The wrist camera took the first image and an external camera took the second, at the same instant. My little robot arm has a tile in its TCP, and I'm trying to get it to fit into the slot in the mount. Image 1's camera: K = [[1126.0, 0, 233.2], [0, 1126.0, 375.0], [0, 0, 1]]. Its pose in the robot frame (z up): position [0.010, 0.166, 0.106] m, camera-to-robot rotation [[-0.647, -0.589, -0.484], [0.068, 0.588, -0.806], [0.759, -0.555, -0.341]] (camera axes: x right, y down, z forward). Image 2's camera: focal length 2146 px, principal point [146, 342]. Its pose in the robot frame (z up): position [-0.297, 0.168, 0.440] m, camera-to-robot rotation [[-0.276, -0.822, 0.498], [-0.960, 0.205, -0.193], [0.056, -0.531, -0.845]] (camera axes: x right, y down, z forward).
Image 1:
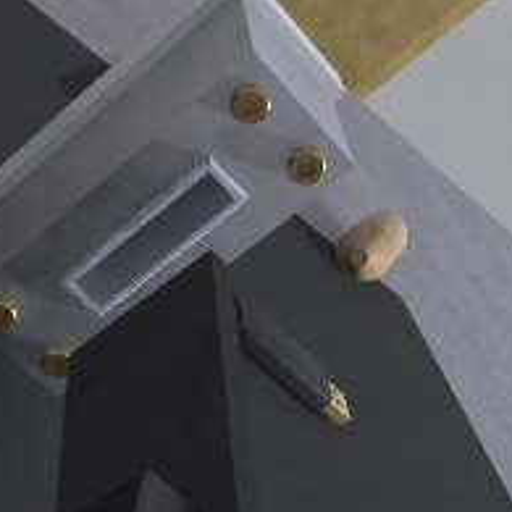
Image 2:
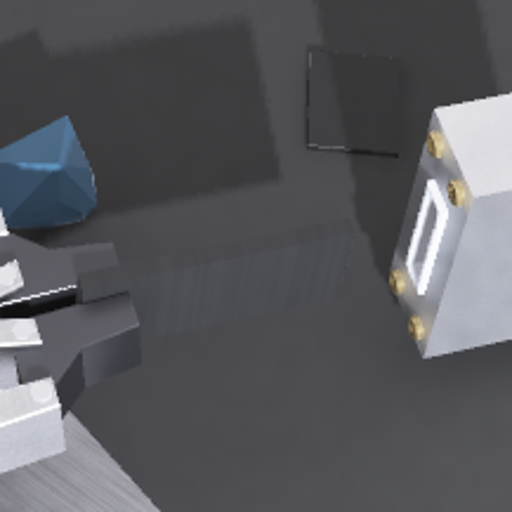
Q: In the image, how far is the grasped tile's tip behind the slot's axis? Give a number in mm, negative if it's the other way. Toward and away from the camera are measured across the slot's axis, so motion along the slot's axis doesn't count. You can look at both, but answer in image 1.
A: 0.8
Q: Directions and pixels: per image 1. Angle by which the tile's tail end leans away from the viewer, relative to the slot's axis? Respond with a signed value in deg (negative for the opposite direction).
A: 0
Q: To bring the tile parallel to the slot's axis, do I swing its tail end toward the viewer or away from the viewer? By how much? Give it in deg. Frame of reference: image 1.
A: 0°
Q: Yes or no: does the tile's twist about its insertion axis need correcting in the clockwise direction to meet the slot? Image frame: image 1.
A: No
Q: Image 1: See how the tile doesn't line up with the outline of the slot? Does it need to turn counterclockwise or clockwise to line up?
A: counterclockwise
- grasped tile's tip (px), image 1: [147, 311]
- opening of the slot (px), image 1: [152, 243]
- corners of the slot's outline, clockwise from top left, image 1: [71, 284], [209, 171], [236, 199], [99, 309]
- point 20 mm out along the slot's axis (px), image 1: [153, 312]
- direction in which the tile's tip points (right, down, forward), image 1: [-0.07, -0.59, 0.81]
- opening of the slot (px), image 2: [422, 239]
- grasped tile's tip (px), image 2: [344, 258]
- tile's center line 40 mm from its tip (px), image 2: [173, 294]
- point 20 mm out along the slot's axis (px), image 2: [338, 256]
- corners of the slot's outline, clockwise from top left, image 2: [428, 189], [438, 212], [416, 286], [407, 264]
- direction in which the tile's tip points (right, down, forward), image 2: [0.96, -0.21, 0.19]
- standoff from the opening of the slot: 18.4 mm
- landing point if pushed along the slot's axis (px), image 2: [421, 242]
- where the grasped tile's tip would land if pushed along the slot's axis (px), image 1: [147, 247]
